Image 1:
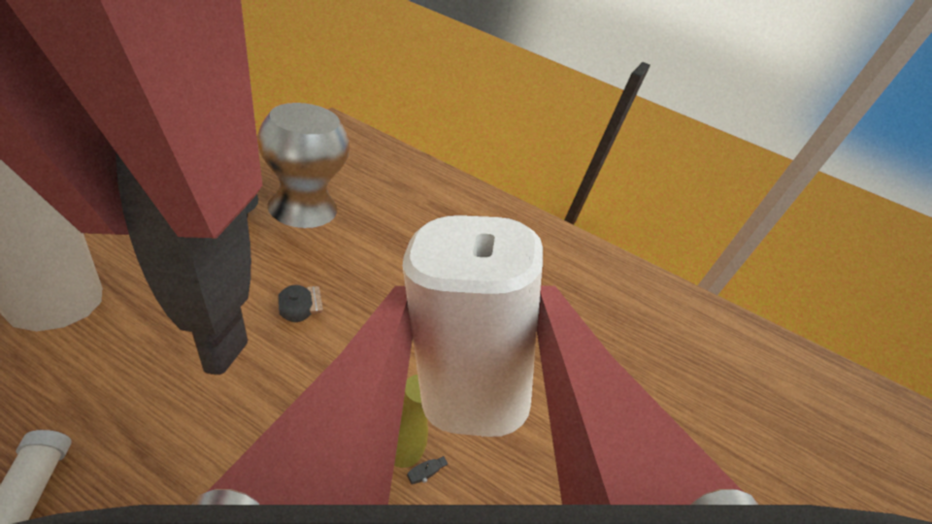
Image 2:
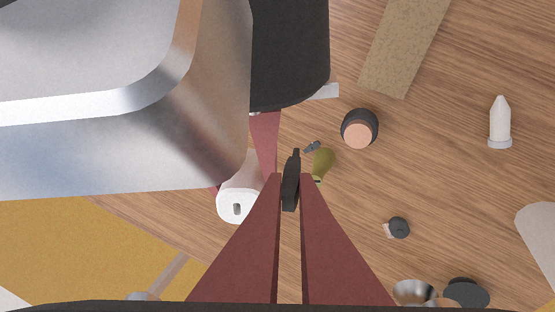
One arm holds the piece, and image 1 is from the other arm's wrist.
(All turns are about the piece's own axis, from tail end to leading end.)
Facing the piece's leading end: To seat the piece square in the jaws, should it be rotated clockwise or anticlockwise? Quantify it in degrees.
Anticlockwise, 0.4 degrees
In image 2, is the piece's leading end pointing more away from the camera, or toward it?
Away
